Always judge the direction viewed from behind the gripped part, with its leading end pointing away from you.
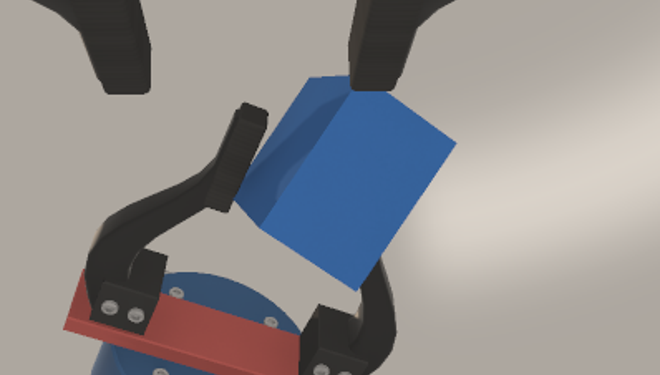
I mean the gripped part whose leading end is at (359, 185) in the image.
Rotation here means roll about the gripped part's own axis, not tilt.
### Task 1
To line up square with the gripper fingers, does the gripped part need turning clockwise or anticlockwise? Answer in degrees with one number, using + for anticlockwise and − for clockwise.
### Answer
-15
